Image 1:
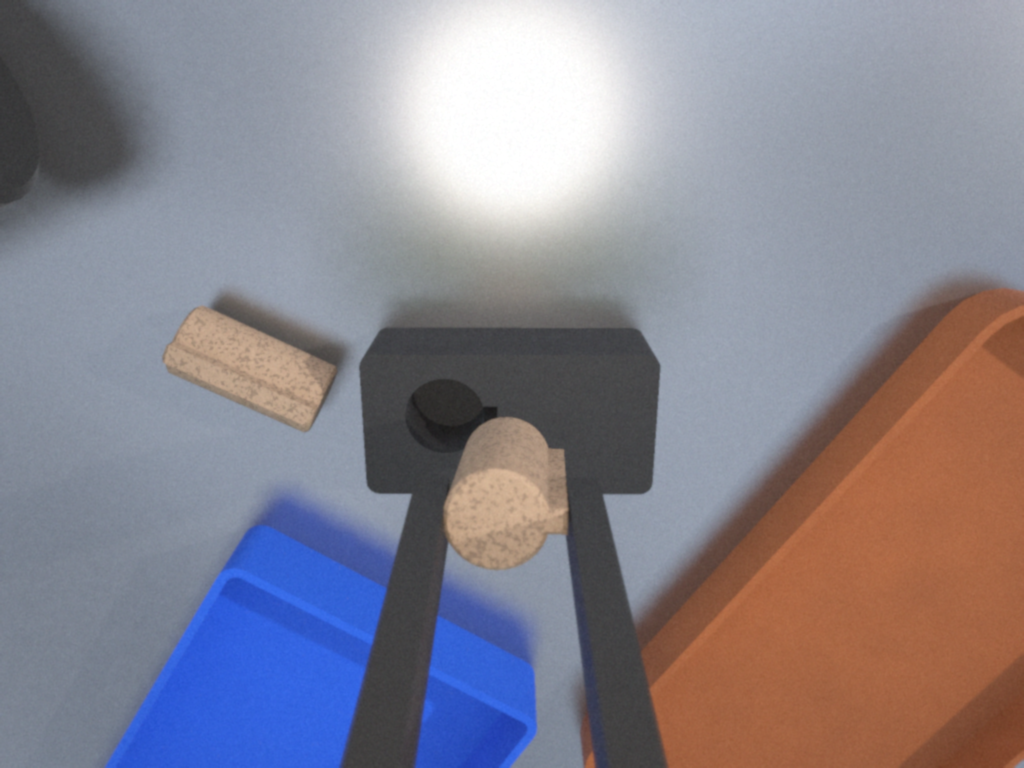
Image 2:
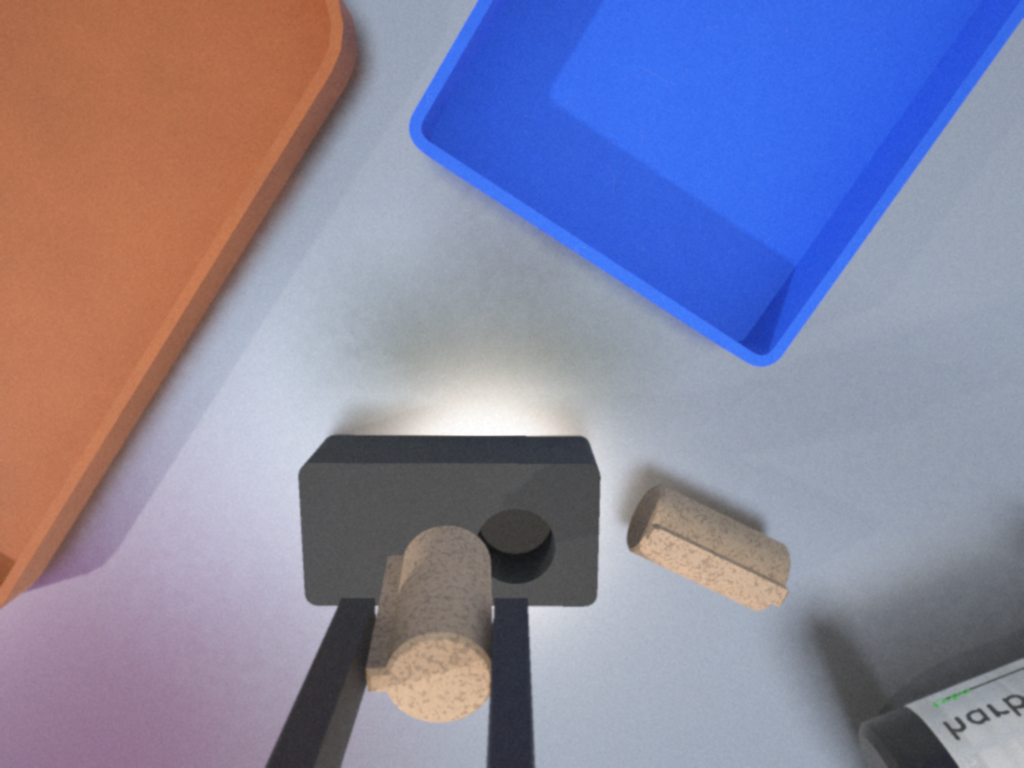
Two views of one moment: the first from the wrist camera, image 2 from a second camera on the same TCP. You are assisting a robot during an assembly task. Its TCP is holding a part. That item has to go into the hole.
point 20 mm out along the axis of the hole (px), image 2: [516, 587]
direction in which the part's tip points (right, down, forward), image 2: [-0.04, -0.33, 0.94]
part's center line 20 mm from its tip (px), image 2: [443, 621]
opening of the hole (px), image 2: [515, 546]
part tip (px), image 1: [507, 457]
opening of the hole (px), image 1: [444, 416]
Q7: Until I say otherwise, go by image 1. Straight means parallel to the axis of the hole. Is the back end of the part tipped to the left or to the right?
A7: left
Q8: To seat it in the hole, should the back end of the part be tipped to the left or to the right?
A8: right
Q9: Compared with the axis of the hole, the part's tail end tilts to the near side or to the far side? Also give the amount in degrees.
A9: 6.8° to the near side
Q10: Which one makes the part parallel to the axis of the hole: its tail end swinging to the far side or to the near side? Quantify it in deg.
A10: 6.8° to the far side
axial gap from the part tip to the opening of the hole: 15 mm
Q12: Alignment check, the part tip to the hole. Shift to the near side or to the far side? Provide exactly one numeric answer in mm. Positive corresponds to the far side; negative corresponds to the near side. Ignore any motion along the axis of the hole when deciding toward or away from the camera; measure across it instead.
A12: -2
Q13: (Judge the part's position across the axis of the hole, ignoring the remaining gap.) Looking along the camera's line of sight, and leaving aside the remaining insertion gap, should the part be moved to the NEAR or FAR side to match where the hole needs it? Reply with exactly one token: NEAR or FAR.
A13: NEAR
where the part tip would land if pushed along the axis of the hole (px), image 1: [507, 429]
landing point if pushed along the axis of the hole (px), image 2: [452, 533]
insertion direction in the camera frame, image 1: [0.00, -0.33, 0.95]
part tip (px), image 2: [447, 562]
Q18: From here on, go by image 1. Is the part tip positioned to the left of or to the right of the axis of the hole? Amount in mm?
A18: 15 mm right
